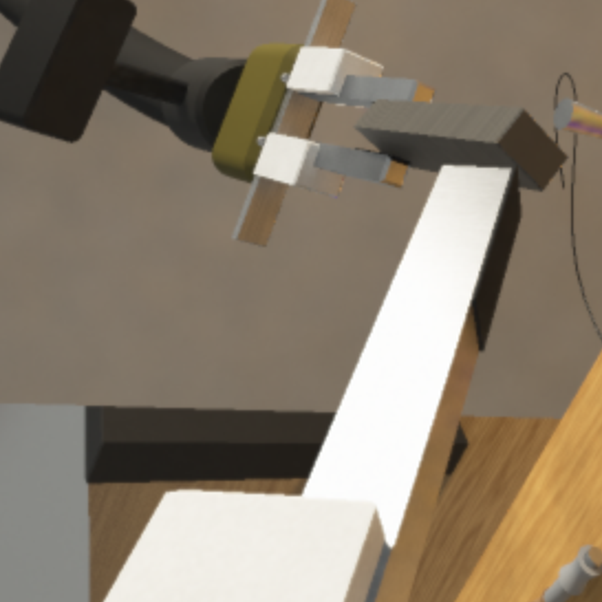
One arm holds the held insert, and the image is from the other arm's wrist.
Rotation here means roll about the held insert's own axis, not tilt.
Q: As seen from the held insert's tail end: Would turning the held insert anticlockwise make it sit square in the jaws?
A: No
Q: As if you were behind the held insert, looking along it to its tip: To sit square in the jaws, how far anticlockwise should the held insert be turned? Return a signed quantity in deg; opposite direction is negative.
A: -21.9
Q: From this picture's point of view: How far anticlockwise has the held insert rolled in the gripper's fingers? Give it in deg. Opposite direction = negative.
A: -21.9
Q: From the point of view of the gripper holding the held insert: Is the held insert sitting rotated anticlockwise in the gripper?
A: Yes
